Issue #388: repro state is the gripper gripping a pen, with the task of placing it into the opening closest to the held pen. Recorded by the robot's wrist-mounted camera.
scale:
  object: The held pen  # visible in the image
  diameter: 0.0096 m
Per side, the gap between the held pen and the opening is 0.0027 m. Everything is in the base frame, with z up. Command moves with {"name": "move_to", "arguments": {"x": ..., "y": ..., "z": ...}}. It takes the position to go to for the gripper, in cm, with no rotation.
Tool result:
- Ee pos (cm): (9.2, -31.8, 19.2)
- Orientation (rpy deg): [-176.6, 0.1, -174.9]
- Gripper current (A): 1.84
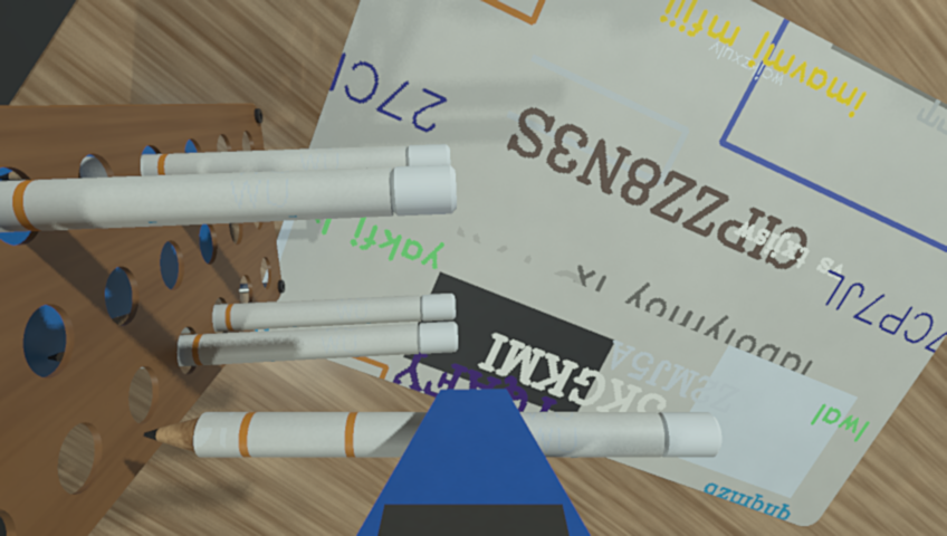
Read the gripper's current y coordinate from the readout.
-31.8
